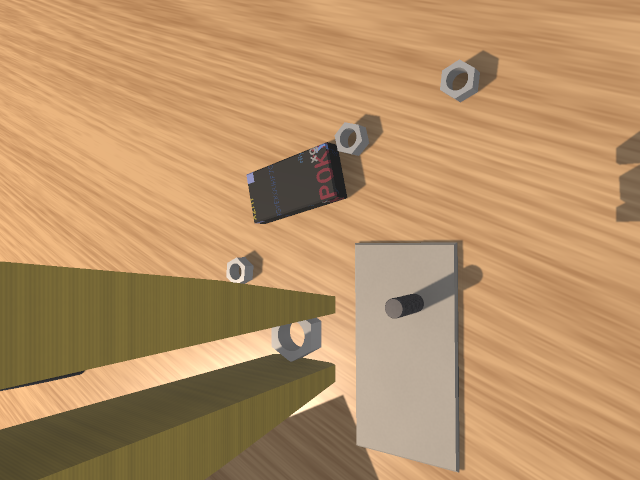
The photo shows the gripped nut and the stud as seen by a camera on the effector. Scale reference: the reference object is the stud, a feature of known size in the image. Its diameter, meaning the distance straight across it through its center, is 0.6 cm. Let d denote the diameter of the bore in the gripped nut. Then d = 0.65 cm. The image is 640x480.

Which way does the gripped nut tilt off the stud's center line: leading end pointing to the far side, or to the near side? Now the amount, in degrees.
Far side, 8°
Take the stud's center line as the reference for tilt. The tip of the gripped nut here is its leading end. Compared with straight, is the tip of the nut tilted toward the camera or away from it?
The tip is tilted 8° away from the camera.
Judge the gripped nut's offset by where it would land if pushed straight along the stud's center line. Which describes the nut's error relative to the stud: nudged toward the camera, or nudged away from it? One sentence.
It's nudged away from the camera.
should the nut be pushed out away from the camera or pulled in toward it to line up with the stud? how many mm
pulled in toward the camera, 2 mm
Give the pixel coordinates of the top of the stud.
(393, 308)
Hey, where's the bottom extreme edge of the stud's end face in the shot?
(396, 318)
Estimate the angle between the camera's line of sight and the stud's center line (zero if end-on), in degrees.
27°
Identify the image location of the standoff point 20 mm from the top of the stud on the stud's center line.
(357, 317)
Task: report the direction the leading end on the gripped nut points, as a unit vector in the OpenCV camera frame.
[0.46, 0.03, 0.89]
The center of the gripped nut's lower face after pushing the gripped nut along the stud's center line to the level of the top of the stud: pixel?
(386, 310)
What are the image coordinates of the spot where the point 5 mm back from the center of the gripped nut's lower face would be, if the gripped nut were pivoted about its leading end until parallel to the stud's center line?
(288, 335)
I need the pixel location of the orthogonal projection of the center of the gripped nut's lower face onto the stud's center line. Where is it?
(310, 329)
